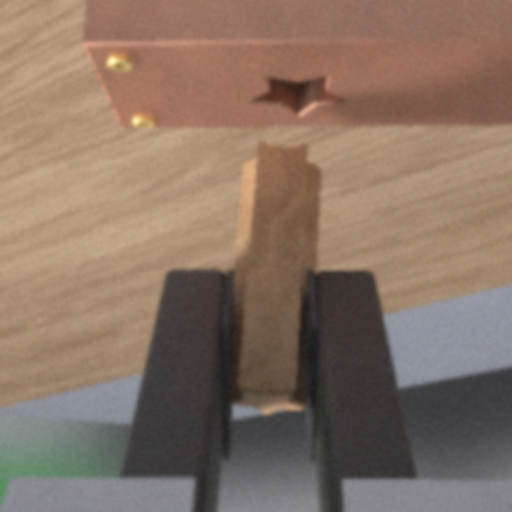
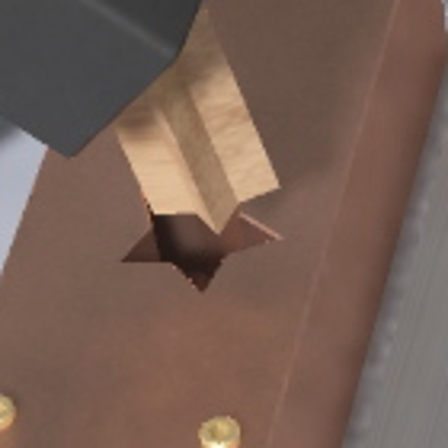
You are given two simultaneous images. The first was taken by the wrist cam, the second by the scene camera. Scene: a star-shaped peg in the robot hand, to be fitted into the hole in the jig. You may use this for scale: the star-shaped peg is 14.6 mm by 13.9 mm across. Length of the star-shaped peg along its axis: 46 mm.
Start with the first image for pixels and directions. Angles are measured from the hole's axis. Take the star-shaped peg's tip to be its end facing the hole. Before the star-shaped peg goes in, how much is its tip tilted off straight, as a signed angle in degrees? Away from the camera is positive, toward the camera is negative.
+8°
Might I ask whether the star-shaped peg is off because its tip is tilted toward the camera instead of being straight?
No
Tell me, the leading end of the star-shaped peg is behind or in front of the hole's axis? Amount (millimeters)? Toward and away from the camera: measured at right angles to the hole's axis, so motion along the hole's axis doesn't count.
behind, 4.8 mm
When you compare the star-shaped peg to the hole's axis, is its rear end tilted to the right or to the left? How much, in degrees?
left, 3 degrees
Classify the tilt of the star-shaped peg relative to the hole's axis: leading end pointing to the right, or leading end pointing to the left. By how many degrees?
right, 3 degrees
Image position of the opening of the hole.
(298, 95)
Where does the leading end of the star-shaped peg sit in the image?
(282, 157)
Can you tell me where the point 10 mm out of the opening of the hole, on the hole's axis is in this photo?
(298, 145)
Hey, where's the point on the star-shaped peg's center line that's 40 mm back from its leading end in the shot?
(268, 366)
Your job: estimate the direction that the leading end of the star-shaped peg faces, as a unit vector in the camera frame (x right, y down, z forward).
[0.06, -0.86, 0.51]
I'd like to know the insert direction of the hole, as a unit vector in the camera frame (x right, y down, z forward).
[0.01, -0.93, 0.38]
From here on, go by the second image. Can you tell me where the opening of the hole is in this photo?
(196, 229)
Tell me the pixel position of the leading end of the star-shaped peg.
(217, 189)
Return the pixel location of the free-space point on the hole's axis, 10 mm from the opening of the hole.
(183, 169)
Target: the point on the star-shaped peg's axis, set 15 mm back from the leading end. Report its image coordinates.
(177, 98)
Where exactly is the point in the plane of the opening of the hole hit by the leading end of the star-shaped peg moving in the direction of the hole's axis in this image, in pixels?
(230, 251)
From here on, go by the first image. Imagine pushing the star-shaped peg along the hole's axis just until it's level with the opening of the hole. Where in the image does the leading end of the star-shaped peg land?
(283, 105)
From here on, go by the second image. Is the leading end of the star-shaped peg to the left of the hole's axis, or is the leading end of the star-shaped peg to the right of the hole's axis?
right
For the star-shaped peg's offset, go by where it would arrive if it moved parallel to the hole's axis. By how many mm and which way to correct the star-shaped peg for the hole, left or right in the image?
3.3 mm left
